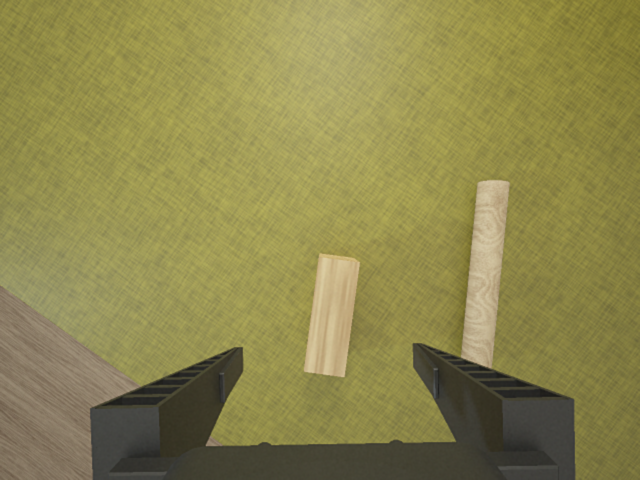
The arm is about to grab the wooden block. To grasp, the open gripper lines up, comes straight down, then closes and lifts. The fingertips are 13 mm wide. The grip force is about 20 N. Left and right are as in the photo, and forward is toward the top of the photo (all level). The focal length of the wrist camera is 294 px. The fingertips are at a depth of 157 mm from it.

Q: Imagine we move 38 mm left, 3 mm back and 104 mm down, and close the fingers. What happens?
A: A finger hits the wooden block on the way in.

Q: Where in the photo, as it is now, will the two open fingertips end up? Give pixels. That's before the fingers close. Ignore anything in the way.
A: [233, 313] and [334, 311]
